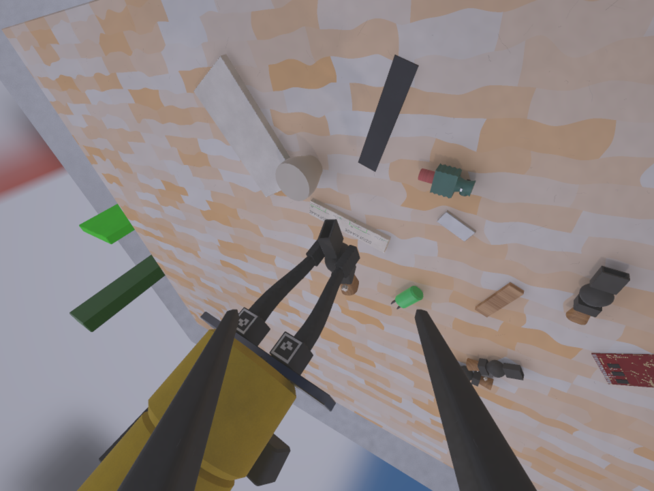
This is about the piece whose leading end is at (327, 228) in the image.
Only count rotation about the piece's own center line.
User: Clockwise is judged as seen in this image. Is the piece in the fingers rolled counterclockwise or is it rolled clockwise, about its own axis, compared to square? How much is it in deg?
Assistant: 20° counterclockwise

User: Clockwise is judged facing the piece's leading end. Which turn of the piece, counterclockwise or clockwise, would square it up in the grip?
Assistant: Clockwise
